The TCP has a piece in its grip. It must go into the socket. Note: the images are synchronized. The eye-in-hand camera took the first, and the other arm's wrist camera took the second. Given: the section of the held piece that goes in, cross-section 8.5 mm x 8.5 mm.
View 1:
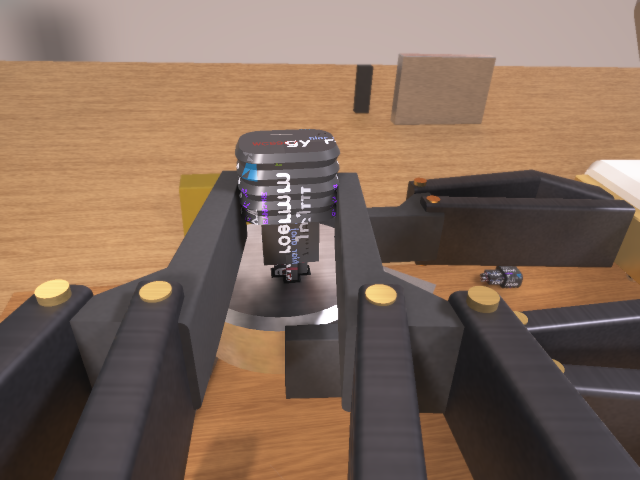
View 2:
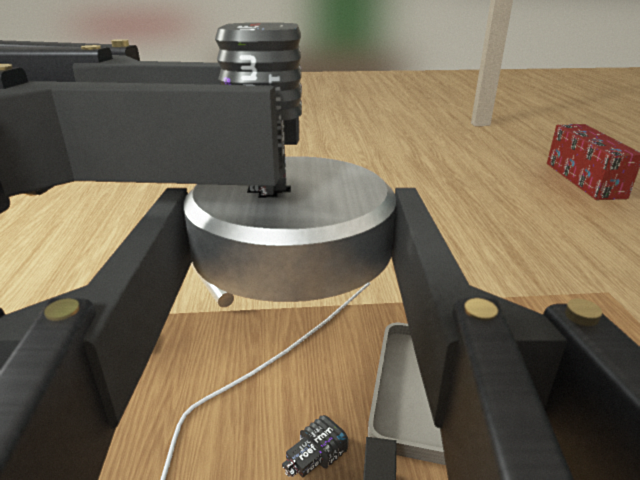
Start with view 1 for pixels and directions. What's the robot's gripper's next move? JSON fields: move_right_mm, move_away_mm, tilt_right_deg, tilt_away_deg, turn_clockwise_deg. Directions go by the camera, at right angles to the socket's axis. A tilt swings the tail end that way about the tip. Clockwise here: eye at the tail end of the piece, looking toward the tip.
{"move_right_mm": 0.0, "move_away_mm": 0.2, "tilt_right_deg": 0, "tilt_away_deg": 0, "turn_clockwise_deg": 0}
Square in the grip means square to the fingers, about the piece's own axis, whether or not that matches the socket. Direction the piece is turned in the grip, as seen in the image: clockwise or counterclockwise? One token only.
counterclockwise
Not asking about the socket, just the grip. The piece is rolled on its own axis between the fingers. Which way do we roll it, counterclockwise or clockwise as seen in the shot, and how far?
Clockwise, 8°
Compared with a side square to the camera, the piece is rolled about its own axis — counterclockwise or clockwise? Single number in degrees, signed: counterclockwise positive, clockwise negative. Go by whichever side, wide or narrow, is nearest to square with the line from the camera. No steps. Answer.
4
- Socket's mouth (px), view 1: [290, 271]
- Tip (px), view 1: [290, 271]
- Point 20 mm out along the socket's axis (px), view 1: [289, 203]
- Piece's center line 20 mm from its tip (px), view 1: [288, 202]
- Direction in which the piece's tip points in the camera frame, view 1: [-0.01, 0.86, 0.52]
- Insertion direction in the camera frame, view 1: [-0.01, 0.85, 0.52]
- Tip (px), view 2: [268, 188]
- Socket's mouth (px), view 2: [269, 189]
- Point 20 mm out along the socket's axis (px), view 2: [264, 104]
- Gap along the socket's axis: 0.2 mm
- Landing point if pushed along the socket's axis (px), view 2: [268, 189]
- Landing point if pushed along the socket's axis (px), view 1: [290, 271]
